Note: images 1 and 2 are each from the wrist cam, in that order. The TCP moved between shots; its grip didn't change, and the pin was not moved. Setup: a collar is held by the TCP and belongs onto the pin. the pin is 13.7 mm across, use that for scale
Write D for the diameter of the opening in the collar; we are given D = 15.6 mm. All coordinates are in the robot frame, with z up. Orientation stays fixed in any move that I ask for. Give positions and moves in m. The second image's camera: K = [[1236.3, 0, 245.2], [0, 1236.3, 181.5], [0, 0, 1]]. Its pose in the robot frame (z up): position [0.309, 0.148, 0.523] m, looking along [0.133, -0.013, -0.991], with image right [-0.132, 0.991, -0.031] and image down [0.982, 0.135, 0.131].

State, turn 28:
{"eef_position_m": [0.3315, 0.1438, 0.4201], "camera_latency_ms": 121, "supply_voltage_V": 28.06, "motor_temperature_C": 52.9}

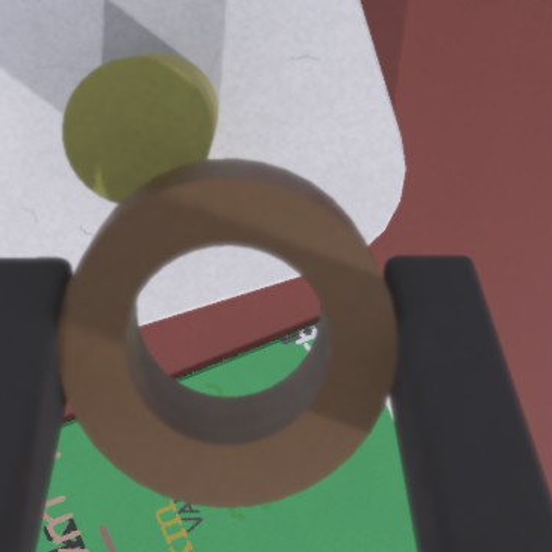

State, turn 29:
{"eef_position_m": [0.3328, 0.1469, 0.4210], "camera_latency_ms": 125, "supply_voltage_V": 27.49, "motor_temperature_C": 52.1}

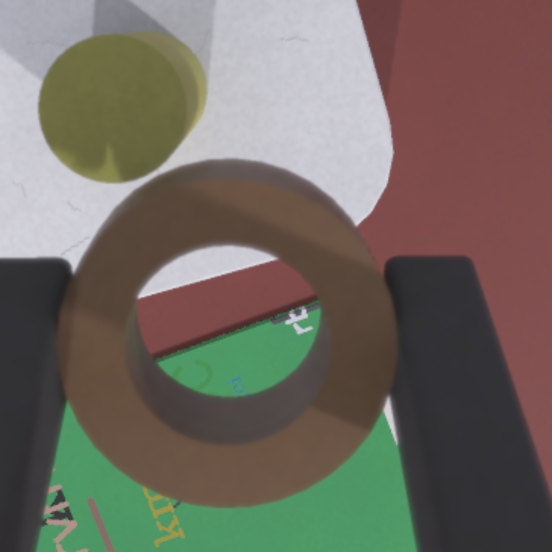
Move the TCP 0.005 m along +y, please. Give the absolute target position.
[0.3328, 0.1519, 0.4210]

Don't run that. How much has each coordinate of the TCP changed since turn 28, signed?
[0.0013, 0.0031, 0.0009]

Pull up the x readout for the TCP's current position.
0.3328

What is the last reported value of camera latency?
125 ms
